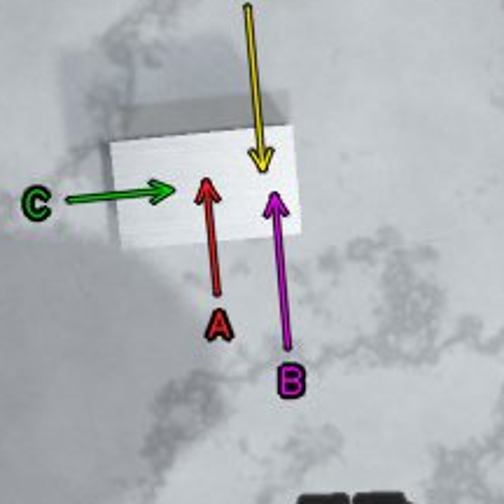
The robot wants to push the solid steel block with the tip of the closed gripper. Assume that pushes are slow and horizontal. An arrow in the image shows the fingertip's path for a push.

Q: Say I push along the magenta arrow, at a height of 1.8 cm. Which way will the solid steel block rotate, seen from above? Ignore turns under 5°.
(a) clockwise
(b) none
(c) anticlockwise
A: c
